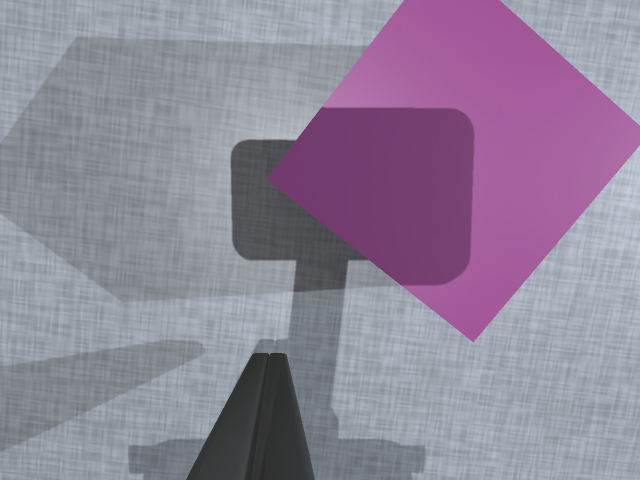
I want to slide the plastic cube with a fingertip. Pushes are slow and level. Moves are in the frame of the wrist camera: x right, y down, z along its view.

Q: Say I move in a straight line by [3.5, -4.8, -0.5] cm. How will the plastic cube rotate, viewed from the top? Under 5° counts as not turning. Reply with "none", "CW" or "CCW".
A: none

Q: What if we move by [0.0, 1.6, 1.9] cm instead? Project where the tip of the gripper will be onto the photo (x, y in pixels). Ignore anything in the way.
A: [275, 385]

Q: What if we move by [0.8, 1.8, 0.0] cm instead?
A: [292, 409]

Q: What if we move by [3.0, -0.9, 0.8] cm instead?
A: [353, 327]
